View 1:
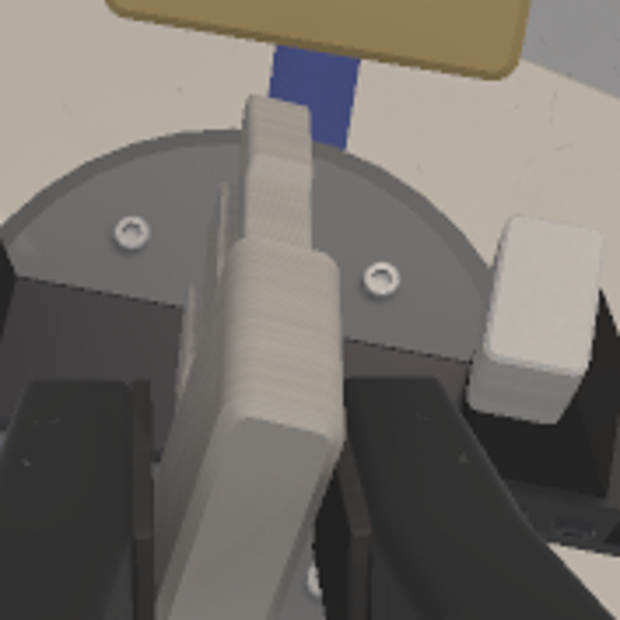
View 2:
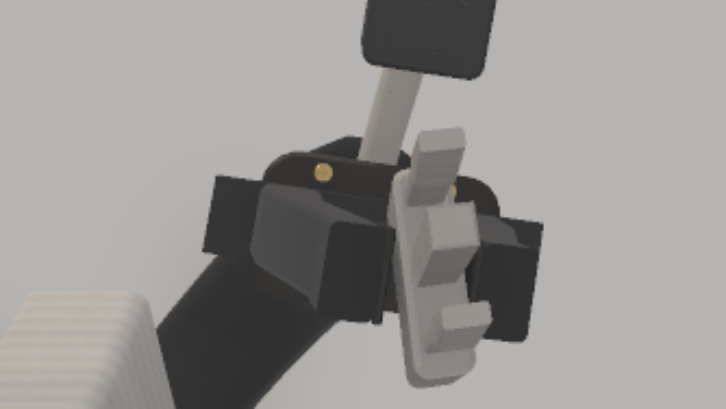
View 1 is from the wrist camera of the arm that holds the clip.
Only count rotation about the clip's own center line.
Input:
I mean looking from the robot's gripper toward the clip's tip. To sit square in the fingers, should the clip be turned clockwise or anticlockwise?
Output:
anticlockwise
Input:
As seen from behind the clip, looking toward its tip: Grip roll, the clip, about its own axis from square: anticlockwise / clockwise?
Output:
clockwise
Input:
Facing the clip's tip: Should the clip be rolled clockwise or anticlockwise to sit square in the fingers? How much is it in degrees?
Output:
clockwise, 14°
